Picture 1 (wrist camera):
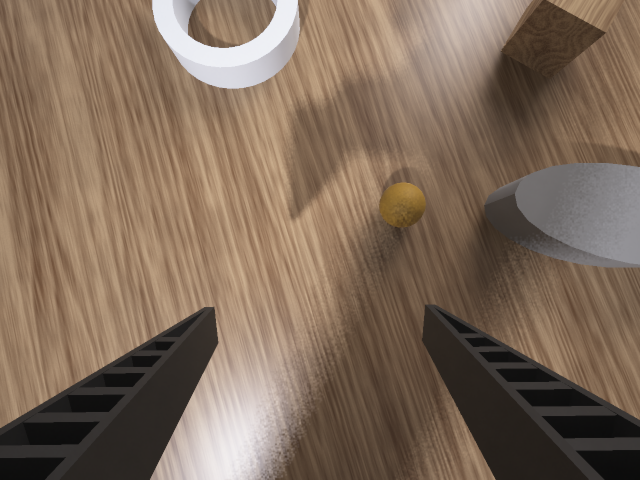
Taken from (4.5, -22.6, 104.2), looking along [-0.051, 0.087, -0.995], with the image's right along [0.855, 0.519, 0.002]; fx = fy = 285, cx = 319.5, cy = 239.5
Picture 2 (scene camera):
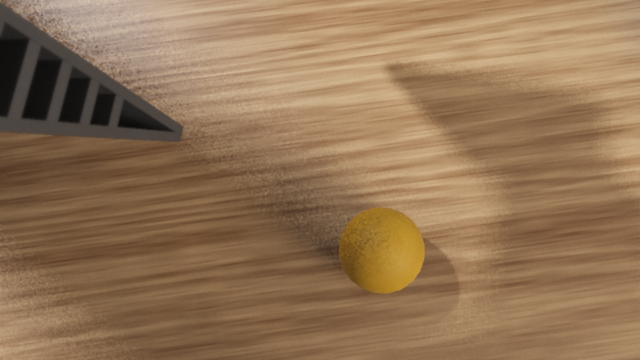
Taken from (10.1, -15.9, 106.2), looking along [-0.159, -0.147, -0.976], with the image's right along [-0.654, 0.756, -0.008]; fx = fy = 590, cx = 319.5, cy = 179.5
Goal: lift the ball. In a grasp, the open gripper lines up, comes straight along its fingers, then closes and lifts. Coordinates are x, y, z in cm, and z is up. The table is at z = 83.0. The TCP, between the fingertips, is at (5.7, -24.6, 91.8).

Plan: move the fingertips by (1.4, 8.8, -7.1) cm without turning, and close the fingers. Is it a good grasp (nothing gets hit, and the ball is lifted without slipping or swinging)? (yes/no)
yes
